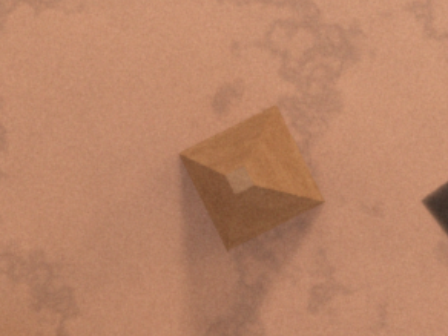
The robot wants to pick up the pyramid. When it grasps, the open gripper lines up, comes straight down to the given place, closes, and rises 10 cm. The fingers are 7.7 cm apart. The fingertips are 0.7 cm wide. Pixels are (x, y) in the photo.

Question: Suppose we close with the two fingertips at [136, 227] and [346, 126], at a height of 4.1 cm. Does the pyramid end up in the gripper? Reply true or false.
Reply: true
